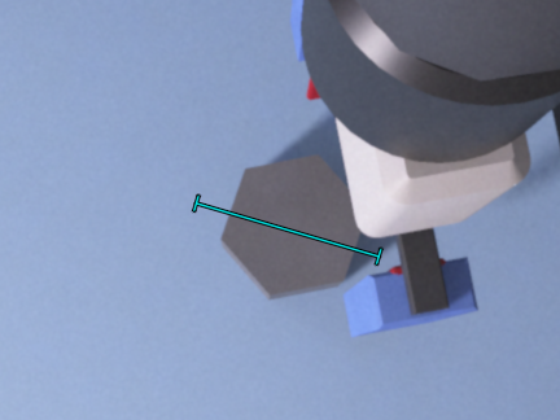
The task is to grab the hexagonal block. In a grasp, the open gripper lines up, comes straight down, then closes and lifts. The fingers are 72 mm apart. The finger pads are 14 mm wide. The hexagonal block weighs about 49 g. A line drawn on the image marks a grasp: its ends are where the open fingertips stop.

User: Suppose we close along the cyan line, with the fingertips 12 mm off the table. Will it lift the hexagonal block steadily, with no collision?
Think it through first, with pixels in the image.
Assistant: Open fingertips: (196, 203) and (378, 256)
Way in: clear.
The fingers overlap it by 17 mm from their tips.
Width at the pads: 47 mm
Once gripped, the pads press on it head-on.
Weight: about 49 g
Center of mass: (292, 229), 0 mm horizontally from the middle of where it's gripped
The pads can hold that.
Answer: Yes
